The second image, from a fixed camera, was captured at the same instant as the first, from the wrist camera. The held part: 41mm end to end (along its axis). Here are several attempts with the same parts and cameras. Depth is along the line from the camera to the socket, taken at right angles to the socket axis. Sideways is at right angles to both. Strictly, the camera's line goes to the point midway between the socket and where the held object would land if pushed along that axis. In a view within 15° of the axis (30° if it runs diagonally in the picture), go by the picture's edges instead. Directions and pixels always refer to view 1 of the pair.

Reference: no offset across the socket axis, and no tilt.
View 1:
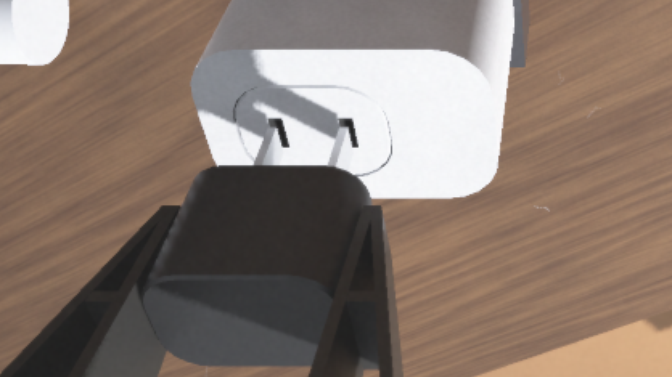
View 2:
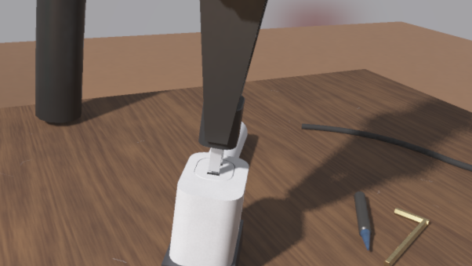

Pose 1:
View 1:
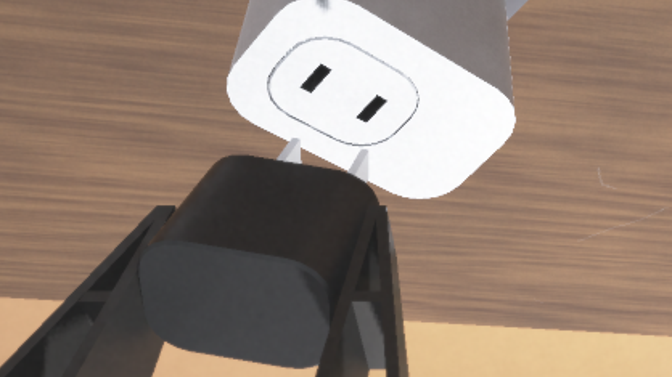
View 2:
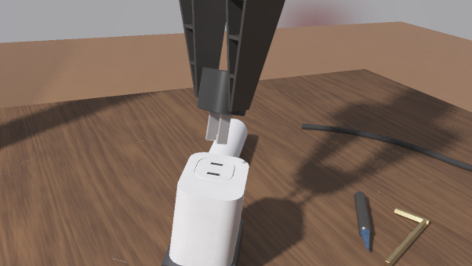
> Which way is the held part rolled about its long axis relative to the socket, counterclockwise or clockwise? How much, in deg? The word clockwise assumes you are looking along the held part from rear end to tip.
Counterclockwise, 35°
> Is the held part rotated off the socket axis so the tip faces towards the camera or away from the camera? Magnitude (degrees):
Away, 7°
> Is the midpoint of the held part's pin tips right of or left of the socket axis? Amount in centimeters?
Left, 0.08 cm
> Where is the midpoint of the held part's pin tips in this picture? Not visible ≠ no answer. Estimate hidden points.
(331, 156)
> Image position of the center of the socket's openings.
(344, 94)
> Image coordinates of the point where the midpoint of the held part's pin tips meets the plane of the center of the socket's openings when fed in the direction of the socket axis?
(339, 99)

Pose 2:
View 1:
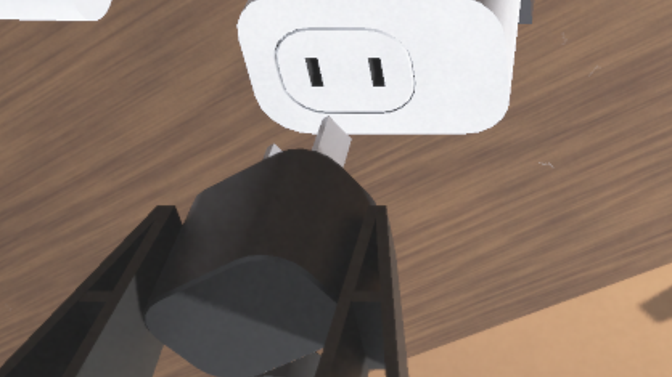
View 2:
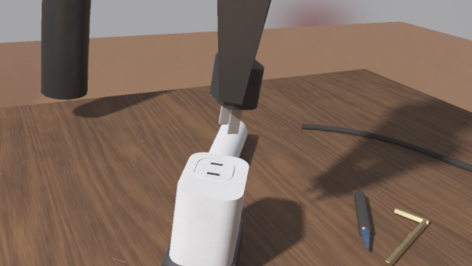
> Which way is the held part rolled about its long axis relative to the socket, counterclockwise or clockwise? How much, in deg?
Counterclockwise, 30°
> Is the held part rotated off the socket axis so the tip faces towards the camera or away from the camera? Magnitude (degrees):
Away, 2°
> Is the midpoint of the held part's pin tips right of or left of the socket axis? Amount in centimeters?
Left, 0.21 cm
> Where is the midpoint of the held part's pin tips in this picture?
(309, 141)
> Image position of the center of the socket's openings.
(345, 72)
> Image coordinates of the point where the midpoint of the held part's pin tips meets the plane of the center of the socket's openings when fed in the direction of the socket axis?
(339, 56)

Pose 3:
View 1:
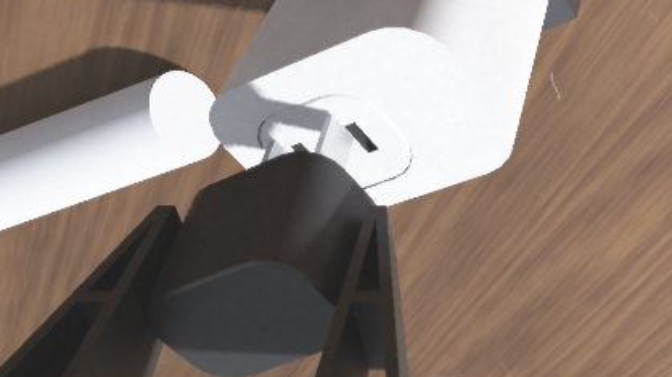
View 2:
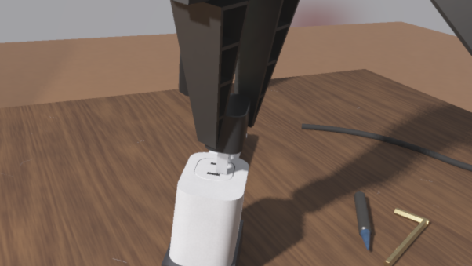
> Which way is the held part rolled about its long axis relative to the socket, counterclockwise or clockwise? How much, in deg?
Clockwise, 1°
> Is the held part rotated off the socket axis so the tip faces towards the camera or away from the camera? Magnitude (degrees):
Away, 4°
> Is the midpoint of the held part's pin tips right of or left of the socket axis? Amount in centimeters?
Left, 0.43 cm
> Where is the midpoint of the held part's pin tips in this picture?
(311, 139)
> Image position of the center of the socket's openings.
(334, 147)
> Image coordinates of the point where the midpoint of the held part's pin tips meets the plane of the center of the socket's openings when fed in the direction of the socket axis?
(313, 134)
